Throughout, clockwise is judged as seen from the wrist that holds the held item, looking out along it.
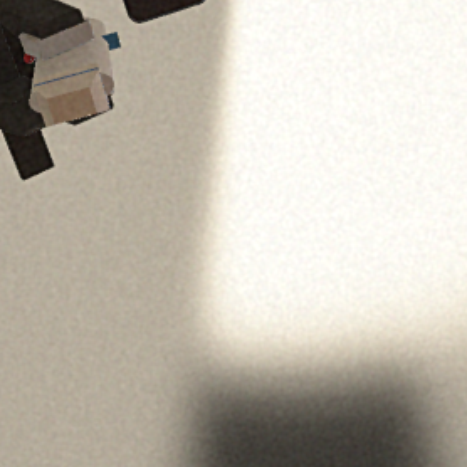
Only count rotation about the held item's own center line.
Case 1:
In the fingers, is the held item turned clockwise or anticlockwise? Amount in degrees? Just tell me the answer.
Anticlockwise, 3°
